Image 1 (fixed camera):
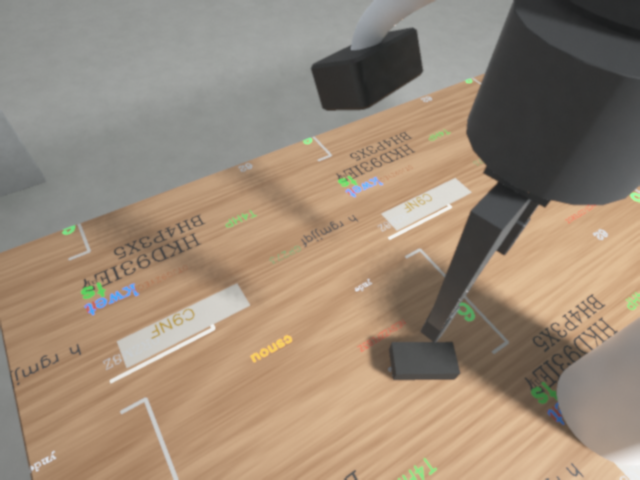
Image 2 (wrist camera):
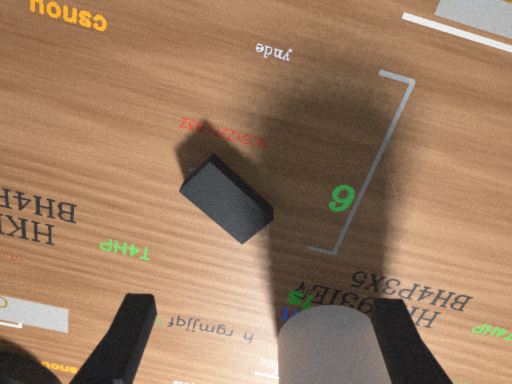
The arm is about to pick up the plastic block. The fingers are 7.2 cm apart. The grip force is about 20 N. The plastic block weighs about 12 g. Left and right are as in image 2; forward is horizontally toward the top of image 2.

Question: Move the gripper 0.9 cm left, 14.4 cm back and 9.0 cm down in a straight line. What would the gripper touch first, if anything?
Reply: The mug
